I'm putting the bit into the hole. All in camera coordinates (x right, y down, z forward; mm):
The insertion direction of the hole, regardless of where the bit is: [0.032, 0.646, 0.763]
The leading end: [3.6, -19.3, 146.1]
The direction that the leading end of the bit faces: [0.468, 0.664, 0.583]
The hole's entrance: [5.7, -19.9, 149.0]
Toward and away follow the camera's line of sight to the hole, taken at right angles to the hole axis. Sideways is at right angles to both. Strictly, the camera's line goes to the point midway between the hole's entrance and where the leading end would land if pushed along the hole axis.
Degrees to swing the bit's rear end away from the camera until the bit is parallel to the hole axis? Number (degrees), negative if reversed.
-8
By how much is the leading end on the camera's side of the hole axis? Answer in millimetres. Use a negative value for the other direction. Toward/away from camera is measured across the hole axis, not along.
+2
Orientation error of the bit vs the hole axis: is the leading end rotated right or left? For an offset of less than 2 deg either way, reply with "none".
right
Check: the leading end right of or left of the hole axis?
left
